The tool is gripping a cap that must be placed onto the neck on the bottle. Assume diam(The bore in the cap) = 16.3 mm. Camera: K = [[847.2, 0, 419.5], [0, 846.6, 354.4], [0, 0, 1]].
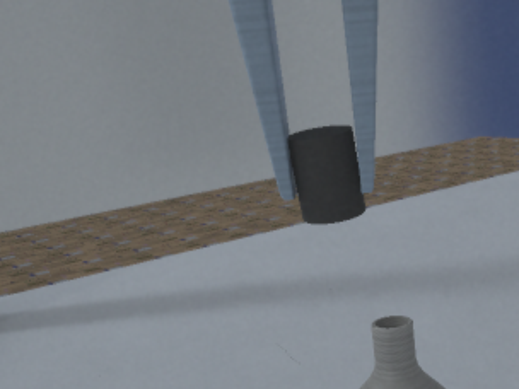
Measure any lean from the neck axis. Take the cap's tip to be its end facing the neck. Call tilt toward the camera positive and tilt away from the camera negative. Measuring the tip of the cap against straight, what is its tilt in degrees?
-3°
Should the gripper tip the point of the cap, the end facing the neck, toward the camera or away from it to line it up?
Toward the camera
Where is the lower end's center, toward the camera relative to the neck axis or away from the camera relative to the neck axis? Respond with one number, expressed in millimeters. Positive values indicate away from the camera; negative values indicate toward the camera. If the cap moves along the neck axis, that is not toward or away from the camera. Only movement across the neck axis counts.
-7
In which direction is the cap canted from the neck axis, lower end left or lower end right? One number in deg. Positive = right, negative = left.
+4
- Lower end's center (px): [334, 214]
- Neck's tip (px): [391, 322]
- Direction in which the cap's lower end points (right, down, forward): [0.14, 0.90, 0.42]
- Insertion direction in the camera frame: [0.08, 0.93, 0.36]
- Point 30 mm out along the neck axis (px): [383, 238]
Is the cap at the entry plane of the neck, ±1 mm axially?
No
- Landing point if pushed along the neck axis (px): [348, 333]
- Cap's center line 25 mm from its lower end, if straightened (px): [325, 136]
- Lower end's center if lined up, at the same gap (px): [380, 206]
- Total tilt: 5°
